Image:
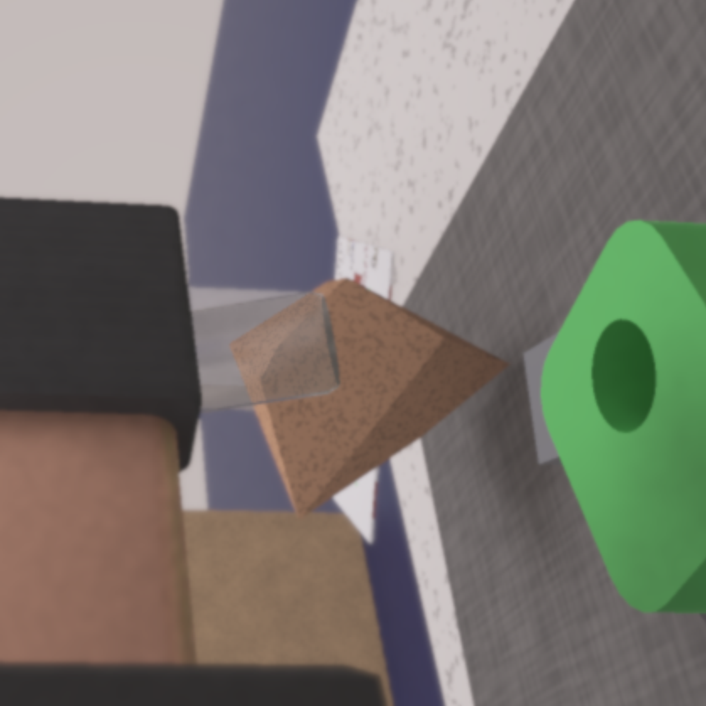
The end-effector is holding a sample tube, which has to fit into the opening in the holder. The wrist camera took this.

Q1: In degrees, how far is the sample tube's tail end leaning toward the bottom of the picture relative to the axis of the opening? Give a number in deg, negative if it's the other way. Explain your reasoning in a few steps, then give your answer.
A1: Tip at (330, 340)
10 mm back along its center line: (213, 358)
If it were straight, that would be at (213, 335)
The difference has a component of 23.0 px toward the bottom of the picture
At about 11.89 px/mm, that's 23.0 / 11.89 = 1.9 mm
Its tail end leans asin(1.9 / 10) = 11° that way, so its tip points toward the top of the picture
Final answer: 11
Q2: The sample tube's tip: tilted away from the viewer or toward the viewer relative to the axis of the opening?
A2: Toward
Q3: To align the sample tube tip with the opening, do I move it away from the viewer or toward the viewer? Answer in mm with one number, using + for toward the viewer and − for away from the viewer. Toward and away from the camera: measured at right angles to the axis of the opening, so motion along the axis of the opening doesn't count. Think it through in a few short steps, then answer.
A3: Tip at (330, 340), opening at (622, 375)
Gap along the axis ≈ 24.3 mm
Pushed straight in, it lands at (605, 350)
Its miss has a component of 16.4 px away from the viewer
Scale that way ≈ 6.6 px/mm
Offset = 16.4 / 6.6 = 2.5 mm
Final answer: 2.5
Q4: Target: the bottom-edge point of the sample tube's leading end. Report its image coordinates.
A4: (338, 386)
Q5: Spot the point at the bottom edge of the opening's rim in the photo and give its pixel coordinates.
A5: (622, 432)
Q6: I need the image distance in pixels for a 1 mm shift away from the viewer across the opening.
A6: 6.8
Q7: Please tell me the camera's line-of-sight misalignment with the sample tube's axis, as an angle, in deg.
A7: 85°
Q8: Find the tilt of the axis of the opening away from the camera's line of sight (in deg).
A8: 59°
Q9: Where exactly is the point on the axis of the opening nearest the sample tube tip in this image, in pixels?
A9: (338, 365)
